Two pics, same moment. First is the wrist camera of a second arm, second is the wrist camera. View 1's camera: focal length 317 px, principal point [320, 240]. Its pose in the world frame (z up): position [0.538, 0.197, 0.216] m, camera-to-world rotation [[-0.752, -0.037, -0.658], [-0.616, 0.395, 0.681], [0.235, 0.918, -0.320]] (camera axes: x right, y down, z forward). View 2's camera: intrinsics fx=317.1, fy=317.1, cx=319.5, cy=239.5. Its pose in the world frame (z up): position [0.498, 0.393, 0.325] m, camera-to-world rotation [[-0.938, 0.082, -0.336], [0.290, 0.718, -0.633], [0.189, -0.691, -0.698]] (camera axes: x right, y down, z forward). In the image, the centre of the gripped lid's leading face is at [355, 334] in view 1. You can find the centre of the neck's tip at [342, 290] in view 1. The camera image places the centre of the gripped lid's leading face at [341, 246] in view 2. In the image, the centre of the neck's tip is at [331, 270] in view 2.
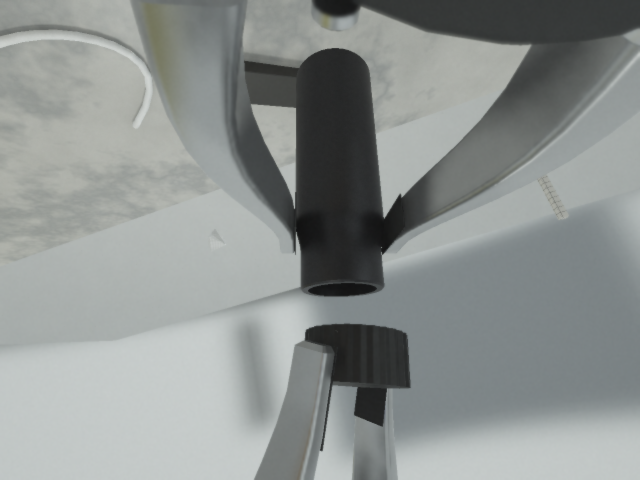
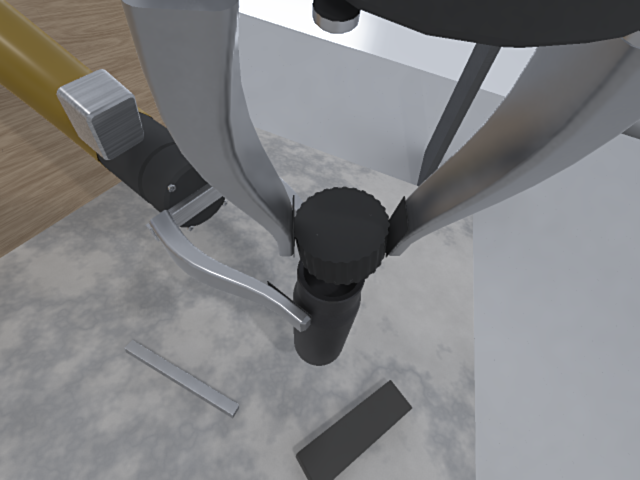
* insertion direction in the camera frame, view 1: [-0.02, -0.94, 0.34]

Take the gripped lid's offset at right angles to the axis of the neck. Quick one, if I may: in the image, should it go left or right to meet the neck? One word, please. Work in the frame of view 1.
left

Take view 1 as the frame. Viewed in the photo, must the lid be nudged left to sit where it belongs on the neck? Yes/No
Yes
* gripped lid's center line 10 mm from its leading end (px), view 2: [341, 234]
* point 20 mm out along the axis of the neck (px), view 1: [344, 336]
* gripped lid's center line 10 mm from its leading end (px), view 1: [355, 358]
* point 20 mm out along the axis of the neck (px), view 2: [335, 251]

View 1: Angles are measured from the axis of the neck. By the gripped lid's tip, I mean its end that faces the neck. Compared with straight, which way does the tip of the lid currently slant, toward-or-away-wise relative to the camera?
Away from the camera

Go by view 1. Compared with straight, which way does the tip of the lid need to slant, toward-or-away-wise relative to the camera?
Toward the camera

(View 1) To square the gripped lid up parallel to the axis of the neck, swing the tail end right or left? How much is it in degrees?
right, 4°

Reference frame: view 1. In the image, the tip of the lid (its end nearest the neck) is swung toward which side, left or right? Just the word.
right
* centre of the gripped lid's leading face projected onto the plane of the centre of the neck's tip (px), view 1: [352, 290]
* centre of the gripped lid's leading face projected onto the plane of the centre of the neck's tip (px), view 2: [337, 265]
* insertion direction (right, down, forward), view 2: [-0.06, 0.57, 0.82]

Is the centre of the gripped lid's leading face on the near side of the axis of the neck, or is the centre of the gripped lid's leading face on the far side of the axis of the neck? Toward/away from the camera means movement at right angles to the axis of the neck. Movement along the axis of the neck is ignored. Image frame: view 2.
far side
